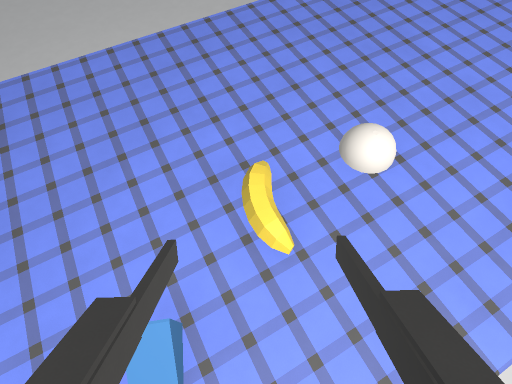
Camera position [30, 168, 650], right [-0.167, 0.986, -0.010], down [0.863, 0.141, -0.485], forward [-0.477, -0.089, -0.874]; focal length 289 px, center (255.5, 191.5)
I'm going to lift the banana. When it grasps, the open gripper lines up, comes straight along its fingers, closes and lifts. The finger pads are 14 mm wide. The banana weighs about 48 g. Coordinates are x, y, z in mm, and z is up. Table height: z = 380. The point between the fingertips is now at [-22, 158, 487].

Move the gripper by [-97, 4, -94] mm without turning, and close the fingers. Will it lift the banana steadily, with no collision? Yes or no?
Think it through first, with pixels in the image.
Open fingertips: [231, 188] and [321, 185]
Their height above the table: 14 mm
Way in: clear.
The fingers overlap it by 26 mm from their tips.
Width at the pads: 32 mm
Once gripped, the pads press on it about 15° from head-on.
Weight: about 48 g
Center of mass: [262, 203]
The pads can hold that.
Answer: Yes
